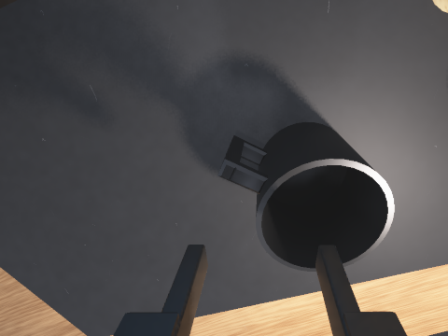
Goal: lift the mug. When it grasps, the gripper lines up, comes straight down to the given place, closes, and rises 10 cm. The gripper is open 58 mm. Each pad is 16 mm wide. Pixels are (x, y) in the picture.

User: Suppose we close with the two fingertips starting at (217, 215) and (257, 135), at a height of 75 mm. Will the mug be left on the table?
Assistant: Yes.
